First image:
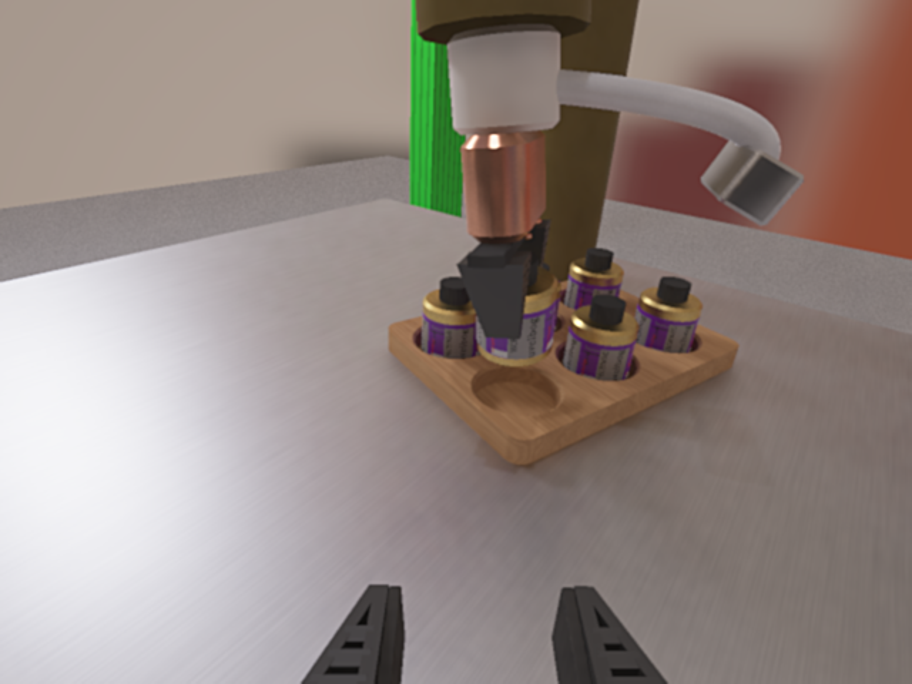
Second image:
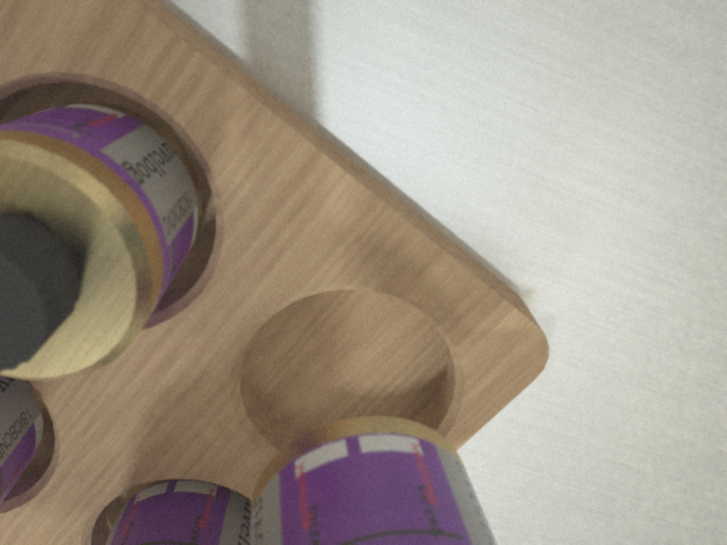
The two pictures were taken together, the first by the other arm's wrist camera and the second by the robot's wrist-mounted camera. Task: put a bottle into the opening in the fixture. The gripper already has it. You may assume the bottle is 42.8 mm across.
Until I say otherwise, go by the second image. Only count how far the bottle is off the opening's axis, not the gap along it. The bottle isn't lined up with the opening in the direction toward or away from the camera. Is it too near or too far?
Too far

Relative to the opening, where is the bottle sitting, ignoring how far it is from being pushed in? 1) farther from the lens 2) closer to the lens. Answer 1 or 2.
1

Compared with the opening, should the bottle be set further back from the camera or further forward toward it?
Further forward

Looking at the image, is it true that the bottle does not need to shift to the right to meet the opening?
Yes

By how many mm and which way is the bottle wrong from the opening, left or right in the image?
2 mm right

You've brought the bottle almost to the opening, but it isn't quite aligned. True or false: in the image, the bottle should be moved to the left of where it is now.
True

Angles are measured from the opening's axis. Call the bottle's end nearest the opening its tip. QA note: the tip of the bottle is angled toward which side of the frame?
Left

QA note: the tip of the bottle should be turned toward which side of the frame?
Right

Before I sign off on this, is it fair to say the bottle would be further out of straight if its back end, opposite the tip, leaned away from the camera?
Yes
